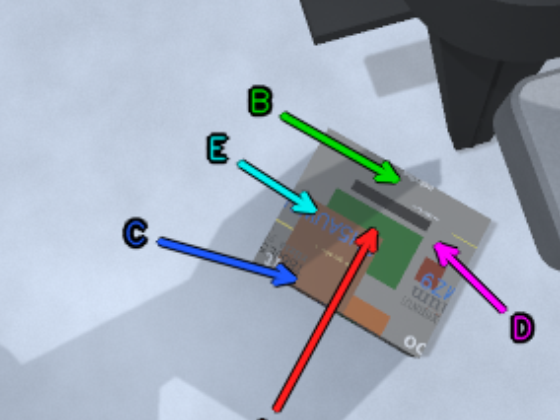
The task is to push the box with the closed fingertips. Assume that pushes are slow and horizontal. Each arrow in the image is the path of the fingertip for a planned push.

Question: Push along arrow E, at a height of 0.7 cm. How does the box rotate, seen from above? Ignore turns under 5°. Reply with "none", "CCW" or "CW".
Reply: none
